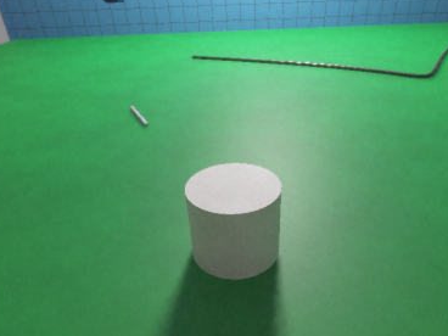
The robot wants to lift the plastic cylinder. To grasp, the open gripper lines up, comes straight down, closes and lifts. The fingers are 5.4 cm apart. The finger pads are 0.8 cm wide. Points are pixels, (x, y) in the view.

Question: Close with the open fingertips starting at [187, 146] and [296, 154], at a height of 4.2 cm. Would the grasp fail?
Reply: Yes.
